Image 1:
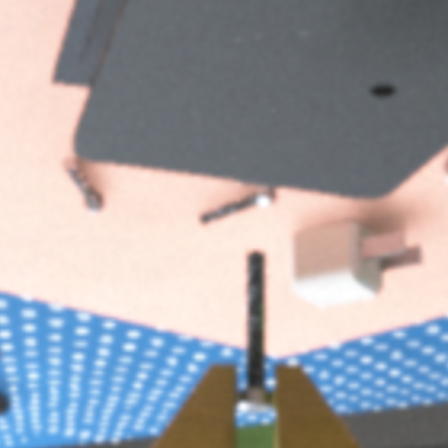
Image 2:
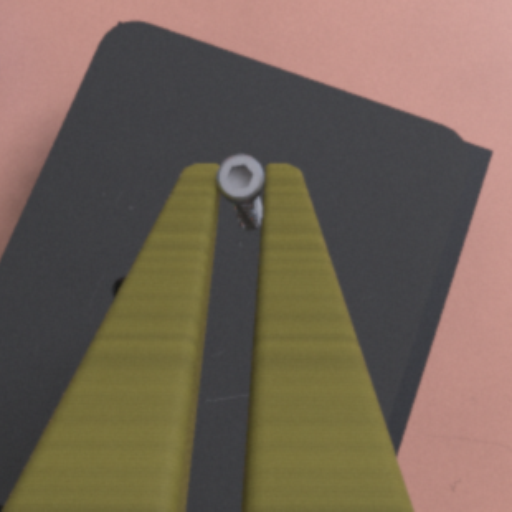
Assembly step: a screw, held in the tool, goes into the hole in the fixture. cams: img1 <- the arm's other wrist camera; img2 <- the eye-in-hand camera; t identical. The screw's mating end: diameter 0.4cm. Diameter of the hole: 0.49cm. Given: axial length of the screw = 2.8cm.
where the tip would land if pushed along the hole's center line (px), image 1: [256, 107]
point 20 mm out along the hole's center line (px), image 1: [389, 187]
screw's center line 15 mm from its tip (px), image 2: [245, 198]
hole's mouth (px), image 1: [383, 90]
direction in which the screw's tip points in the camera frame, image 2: [-0.01, 0.36, 0.93]
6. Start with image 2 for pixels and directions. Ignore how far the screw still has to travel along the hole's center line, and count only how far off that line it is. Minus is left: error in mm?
24 mm
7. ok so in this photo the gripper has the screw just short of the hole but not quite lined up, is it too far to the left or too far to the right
too far to the right
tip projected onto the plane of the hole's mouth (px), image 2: [259, 251]
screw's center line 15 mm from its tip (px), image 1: [256, 333]
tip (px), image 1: [256, 253]
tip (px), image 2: [250, 218]
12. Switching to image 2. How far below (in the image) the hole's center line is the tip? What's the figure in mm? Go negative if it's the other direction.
-7
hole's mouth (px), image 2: [125, 290]
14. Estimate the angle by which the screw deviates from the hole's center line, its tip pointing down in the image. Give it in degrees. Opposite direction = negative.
0.0
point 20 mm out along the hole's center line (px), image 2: [106, 273]
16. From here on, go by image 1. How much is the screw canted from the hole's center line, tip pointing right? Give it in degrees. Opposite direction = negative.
0.0
